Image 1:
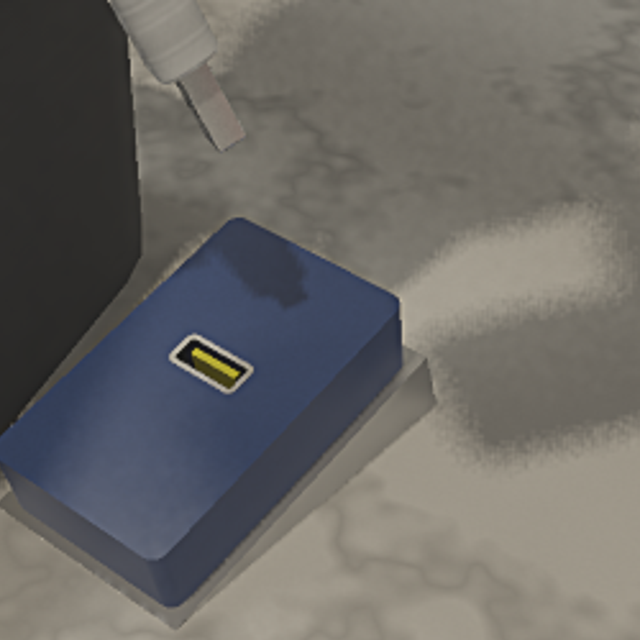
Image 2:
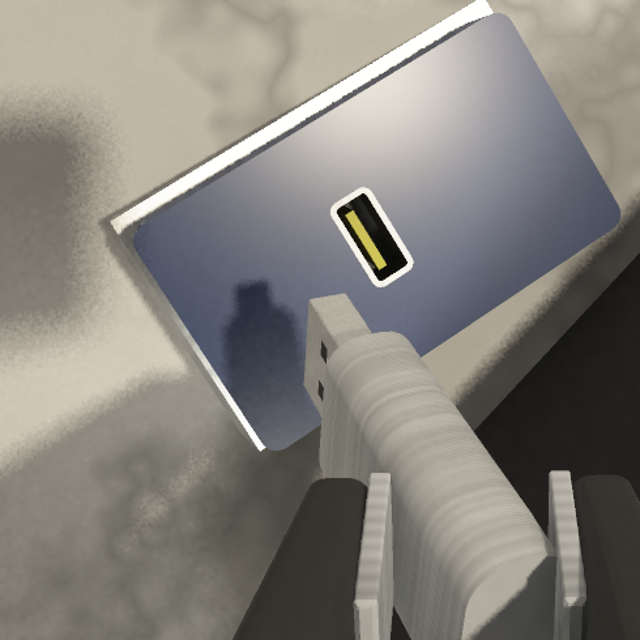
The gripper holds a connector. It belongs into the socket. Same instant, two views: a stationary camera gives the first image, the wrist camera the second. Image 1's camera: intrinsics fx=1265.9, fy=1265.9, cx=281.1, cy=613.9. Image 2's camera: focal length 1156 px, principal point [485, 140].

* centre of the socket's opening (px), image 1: [211, 363]
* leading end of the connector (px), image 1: [225, 136]
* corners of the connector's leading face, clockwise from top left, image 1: [204, 135], [230, 119], [247, 136], [220, 154]
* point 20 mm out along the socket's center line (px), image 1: [189, 277]
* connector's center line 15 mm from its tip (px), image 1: [172, 39]
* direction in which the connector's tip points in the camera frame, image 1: [0.46, 0.68, 0.57]
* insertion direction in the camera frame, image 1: [0.12, 0.49, 0.87]
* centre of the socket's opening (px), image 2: [372, 237]
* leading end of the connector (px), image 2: [324, 339]
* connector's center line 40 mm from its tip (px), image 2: [481, 596]
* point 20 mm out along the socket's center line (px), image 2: [395, 251]
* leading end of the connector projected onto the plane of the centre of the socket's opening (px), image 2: [296, 294]
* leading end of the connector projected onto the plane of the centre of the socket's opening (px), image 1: [258, 309]

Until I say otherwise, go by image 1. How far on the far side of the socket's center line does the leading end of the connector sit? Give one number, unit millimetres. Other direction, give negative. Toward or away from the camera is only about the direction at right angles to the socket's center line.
+10

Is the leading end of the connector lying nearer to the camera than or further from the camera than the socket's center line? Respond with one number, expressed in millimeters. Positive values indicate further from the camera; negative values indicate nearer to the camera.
+10

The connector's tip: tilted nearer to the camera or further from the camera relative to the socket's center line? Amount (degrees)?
nearer, 23 degrees

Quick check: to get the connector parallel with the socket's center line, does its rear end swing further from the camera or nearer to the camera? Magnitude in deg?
nearer, 23 degrees

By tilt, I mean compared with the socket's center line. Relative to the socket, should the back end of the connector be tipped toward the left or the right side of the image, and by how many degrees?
Toward the right side, 18 degrees

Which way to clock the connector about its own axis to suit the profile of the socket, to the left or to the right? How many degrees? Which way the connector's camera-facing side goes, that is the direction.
right, 29 degrees

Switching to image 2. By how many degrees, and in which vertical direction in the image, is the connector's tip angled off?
25° up

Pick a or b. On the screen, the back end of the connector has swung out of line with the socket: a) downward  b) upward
a
